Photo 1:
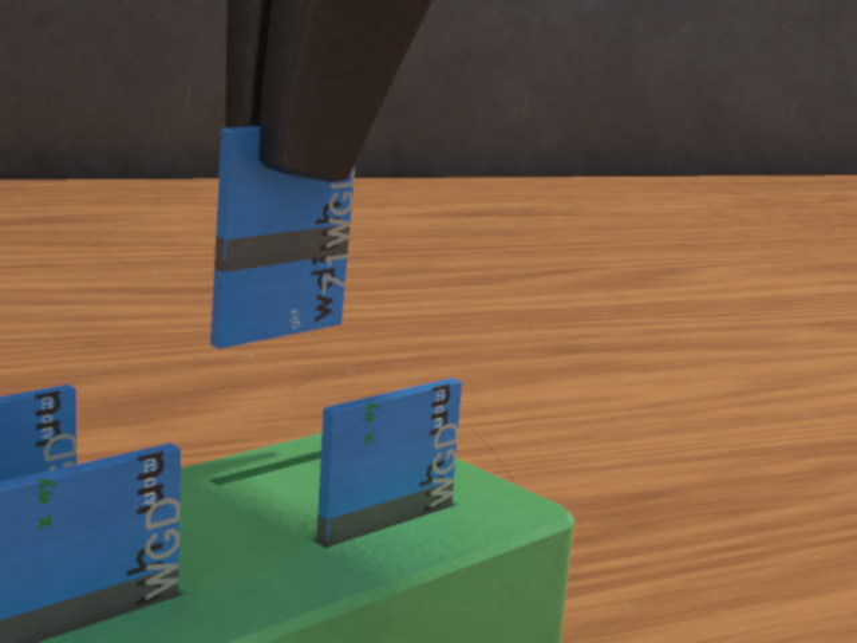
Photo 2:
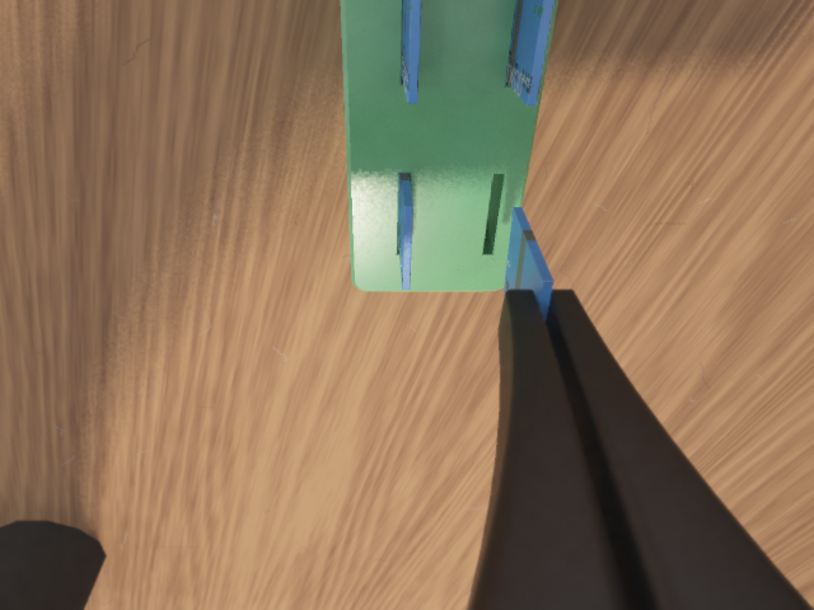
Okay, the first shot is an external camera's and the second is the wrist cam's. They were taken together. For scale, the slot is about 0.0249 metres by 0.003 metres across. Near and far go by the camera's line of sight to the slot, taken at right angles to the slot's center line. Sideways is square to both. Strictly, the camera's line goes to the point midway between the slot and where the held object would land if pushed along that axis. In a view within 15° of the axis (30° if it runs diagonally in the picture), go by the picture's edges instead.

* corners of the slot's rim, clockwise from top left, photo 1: (207, 477), (335, 444), (347, 450), (218, 484)
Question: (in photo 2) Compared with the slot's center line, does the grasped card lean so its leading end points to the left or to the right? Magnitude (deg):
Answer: right, 2°
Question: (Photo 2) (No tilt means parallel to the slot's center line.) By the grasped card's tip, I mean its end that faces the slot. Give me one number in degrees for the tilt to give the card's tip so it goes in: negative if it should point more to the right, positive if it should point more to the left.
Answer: +2°
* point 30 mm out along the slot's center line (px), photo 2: (517, 273)
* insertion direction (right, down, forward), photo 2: [-0.05, -0.59, 0.81]
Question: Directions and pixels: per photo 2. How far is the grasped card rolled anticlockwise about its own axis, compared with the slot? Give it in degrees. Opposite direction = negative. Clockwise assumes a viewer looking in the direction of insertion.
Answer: 3
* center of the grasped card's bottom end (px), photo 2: (512, 251)
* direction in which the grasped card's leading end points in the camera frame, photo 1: [-0.10, 0.95, 0.30]
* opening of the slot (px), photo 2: (493, 216)
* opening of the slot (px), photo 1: (279, 463)
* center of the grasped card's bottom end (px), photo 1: (278, 335)
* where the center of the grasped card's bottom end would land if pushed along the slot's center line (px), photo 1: (273, 463)
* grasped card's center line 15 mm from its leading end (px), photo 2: (523, 284)
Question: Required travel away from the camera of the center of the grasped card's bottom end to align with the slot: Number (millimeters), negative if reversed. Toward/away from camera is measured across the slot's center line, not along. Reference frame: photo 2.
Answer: 0.4
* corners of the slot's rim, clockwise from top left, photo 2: (493, 174), (504, 174), (492, 254), (483, 254)
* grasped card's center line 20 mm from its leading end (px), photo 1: (287, 206)
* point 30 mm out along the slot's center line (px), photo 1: (287, 278)
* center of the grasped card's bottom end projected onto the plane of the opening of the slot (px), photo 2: (496, 213)
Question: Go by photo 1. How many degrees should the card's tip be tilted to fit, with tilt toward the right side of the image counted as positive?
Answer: 2°
